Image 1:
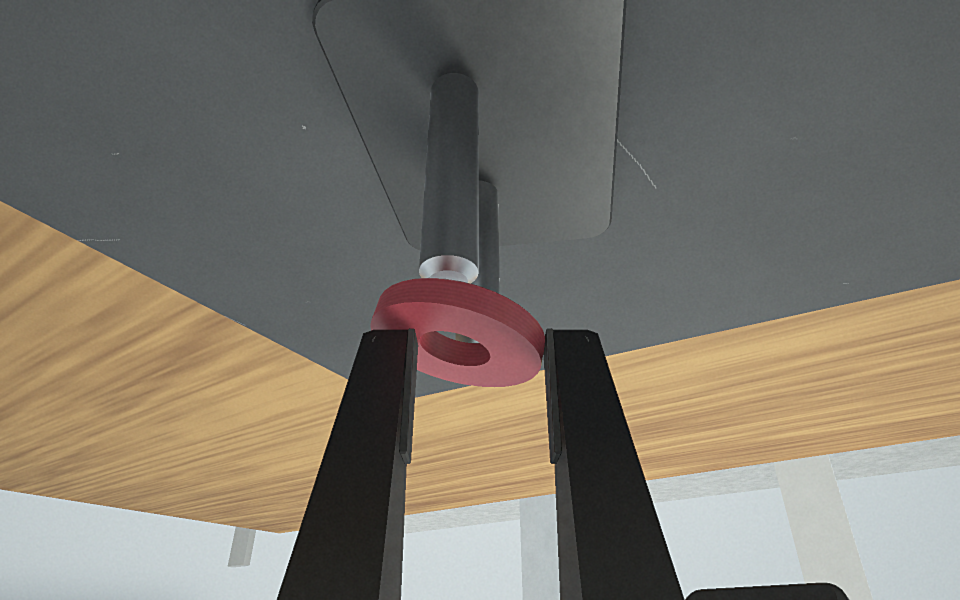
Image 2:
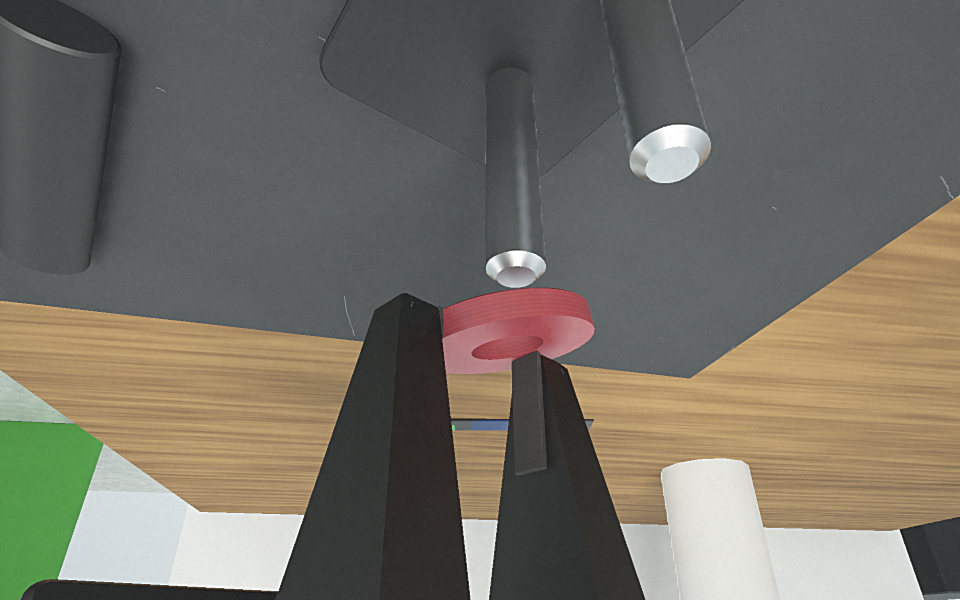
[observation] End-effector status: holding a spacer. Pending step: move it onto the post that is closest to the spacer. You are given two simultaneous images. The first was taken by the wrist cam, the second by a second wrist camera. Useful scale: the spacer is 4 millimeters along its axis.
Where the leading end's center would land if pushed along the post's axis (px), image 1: [462, 277]
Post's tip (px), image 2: [516, 277]
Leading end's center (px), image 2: [502, 322]
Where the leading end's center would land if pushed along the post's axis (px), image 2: [501, 274]
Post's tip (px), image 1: [448, 281]
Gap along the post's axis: 9 mm
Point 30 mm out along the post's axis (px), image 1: [442, 457]

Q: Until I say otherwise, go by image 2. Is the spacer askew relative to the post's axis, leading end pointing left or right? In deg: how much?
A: Left, 9°

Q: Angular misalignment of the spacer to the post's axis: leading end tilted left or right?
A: Left
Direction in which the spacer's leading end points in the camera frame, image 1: [0.22, -0.84, 0.50]

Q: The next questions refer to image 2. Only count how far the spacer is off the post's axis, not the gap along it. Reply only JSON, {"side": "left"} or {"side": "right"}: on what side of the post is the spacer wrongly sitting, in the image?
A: {"side": "left"}

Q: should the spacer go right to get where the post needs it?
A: yes
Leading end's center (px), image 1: [461, 325]
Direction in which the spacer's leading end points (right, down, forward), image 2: [-0.16, -0.92, 0.36]
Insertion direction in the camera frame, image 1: [0.00, -0.86, 0.51]

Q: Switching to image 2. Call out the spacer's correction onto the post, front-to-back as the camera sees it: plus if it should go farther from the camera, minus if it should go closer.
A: +1 mm

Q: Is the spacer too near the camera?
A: Yes

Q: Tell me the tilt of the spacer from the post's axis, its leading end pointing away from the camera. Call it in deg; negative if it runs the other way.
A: -10

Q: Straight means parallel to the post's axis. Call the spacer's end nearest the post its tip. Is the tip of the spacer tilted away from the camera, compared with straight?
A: No
